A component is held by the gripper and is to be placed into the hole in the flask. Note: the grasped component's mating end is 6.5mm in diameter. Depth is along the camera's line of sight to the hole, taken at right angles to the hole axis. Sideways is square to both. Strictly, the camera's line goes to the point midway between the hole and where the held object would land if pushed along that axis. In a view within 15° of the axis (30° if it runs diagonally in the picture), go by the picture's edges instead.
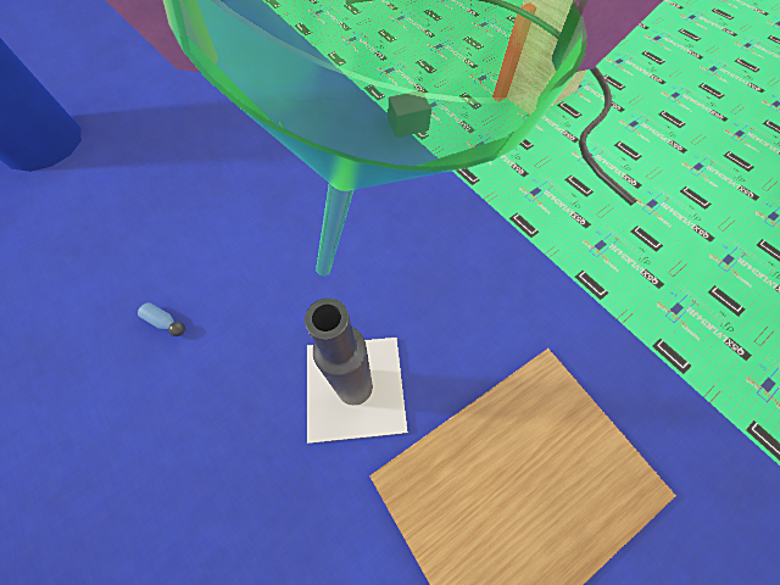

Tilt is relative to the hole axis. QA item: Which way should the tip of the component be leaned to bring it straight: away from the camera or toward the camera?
The tip should be leaned 6° toward the camera.
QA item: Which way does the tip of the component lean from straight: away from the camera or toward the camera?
The tip leans 6° away from the camera.
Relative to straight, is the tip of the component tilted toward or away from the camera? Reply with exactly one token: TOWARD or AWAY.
AWAY
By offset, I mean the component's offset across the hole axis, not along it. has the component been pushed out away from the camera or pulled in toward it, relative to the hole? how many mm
pushed out away from the camera, 16.9 mm
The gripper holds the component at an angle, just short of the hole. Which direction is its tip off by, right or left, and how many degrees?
Left, 14 degrees
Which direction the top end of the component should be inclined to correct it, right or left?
It should be inclined to the left.
